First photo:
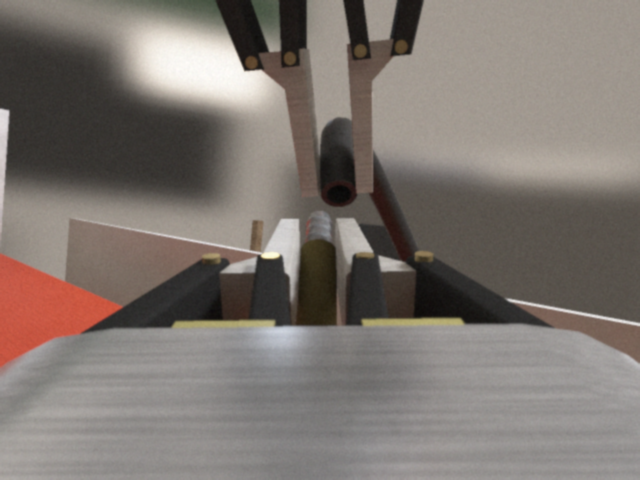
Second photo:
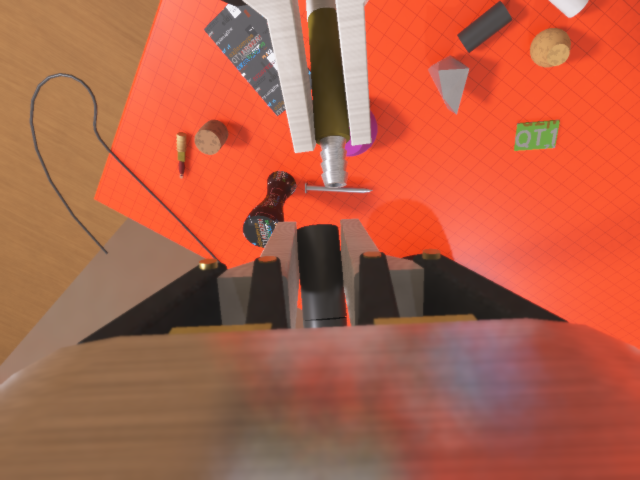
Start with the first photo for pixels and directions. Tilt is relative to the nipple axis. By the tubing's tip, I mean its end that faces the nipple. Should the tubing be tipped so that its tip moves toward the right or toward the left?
Its tip should move toward the left.
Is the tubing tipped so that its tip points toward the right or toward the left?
Its tip points toward the right.
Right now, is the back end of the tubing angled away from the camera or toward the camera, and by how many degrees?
Toward the camera, 1.6 degrees
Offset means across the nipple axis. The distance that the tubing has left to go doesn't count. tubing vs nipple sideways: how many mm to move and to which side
8 mm, left
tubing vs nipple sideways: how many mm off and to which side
8 mm, right
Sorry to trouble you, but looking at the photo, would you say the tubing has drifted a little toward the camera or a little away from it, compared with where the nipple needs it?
away
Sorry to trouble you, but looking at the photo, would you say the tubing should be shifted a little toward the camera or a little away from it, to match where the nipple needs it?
toward
